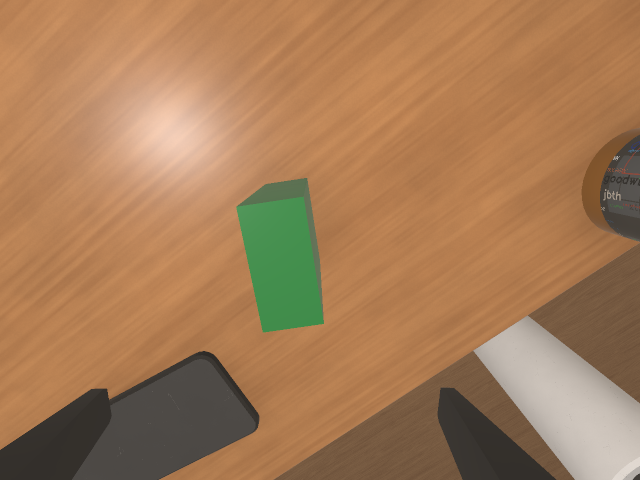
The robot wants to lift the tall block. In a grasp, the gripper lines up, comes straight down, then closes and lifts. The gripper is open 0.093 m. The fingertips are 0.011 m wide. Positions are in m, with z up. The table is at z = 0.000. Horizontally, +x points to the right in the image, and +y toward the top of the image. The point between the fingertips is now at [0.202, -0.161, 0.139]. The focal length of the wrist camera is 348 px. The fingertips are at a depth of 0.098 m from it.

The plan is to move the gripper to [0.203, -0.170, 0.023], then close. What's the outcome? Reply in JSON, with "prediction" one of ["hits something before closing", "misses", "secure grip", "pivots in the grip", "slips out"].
{"prediction": "secure grip"}

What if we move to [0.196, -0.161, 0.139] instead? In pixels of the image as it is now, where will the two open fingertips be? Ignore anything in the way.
[87, 402] and [417, 401]

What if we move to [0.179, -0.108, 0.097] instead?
[89, 193] and [348, 195]
